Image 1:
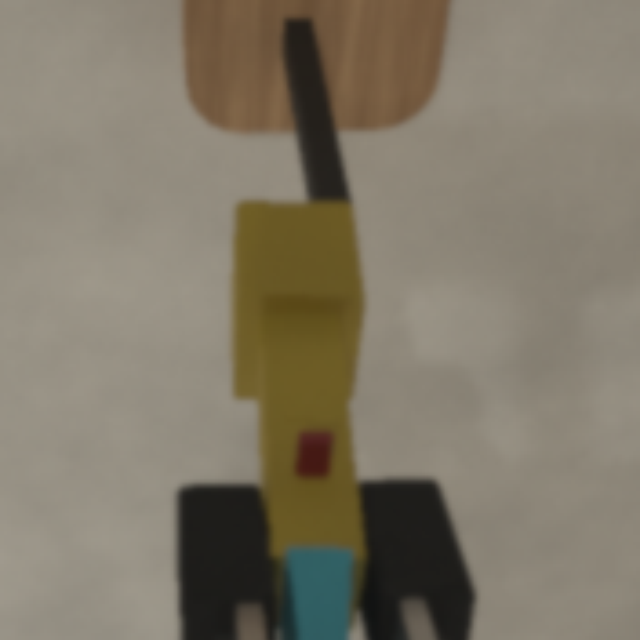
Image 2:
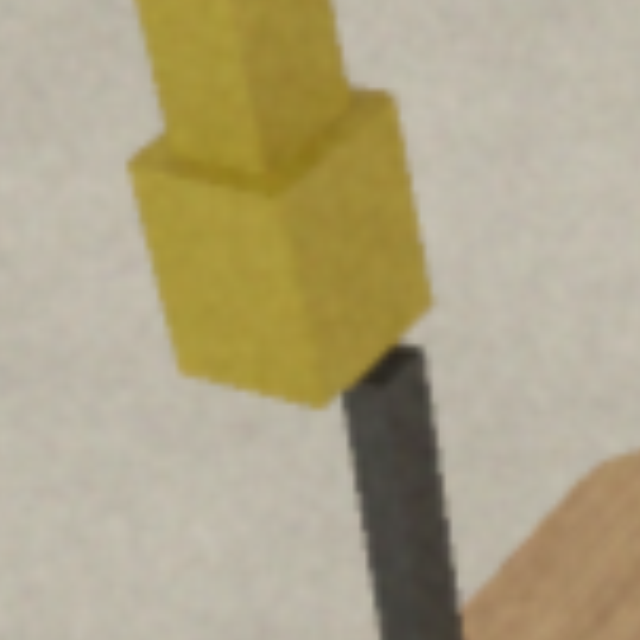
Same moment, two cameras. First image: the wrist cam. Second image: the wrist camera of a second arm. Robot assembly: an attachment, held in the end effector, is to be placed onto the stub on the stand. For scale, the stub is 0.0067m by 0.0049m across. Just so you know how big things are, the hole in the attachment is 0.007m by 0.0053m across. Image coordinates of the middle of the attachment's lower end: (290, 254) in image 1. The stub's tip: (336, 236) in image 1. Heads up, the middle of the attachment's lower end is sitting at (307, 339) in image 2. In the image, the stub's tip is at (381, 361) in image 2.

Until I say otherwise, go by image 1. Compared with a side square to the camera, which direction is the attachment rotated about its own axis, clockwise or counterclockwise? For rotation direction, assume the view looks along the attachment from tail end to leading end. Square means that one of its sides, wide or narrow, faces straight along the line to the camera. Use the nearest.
clockwise

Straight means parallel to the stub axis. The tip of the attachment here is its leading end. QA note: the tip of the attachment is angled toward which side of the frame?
Right

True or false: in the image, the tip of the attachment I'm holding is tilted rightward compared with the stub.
True

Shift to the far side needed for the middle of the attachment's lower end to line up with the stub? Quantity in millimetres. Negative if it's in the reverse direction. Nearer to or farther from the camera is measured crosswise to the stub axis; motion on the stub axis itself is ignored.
-0.4
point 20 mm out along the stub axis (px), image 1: (353, 324)
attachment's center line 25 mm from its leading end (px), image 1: (298, 368)
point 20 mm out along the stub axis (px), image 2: (353, 167)
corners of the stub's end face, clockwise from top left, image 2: (337, 374), (379, 335), (425, 348), (384, 388)
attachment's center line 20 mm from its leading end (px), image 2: (265, 142)
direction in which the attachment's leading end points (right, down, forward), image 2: [0.11, 0.80, 0.59]
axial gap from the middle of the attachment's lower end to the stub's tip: 1.6 mm
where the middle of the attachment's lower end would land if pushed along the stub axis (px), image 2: (310, 354)
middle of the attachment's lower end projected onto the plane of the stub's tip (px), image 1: (289, 247)

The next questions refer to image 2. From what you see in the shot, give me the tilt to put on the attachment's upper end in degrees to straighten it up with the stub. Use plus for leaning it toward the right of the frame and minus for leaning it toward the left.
2°

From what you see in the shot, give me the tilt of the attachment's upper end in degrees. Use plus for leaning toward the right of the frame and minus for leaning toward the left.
-2°

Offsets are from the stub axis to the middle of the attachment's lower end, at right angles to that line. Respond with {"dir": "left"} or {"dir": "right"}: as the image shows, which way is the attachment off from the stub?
{"dir": "left"}

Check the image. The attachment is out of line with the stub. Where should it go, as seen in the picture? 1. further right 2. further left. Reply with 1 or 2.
1
